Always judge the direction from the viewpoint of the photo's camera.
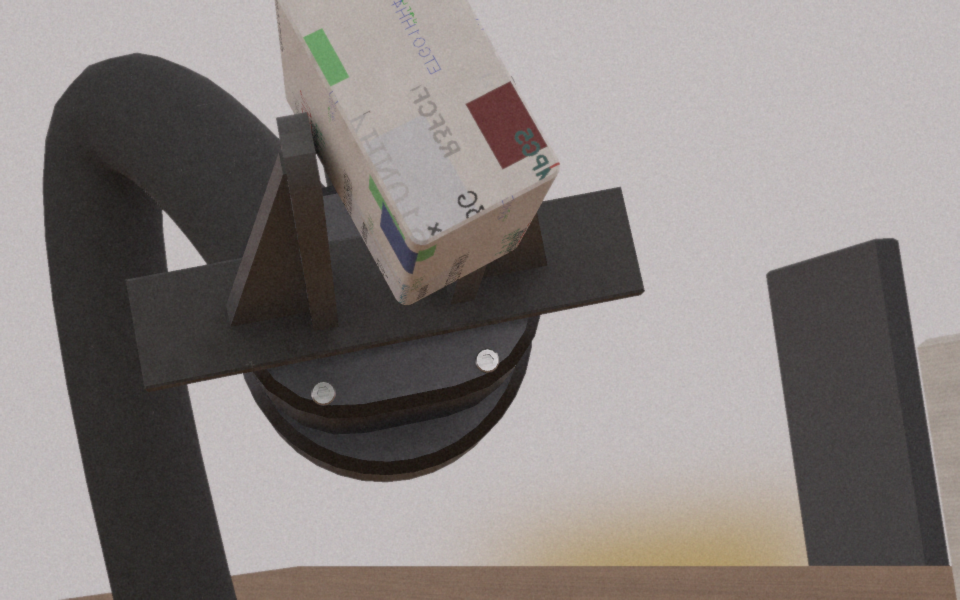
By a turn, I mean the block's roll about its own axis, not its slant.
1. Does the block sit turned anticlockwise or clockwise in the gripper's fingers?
Anticlockwise
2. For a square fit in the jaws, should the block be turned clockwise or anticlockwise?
Clockwise
